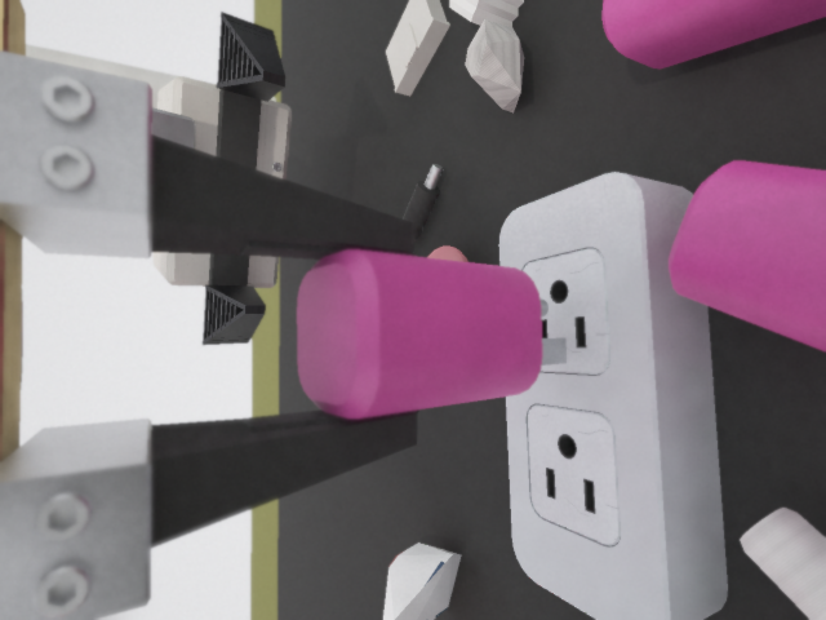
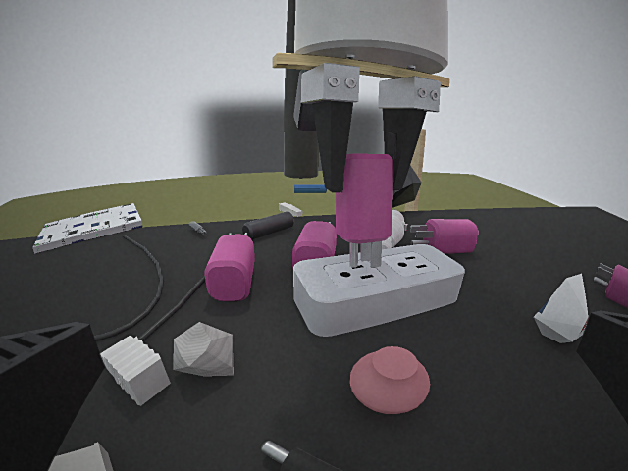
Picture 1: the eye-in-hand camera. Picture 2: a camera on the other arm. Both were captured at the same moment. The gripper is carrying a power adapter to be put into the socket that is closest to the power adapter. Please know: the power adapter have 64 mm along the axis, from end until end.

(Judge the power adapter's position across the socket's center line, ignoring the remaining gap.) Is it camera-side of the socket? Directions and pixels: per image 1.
No.

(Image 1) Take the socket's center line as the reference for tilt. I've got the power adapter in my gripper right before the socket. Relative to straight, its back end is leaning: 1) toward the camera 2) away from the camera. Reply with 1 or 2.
1

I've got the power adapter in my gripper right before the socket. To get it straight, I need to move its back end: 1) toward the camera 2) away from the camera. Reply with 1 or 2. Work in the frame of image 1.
2

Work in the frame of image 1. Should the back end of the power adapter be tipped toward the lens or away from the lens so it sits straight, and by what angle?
Away from the lens, 8.6°

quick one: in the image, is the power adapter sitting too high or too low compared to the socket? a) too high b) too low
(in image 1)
b

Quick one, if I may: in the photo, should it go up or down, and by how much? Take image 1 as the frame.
Up, 4 mm
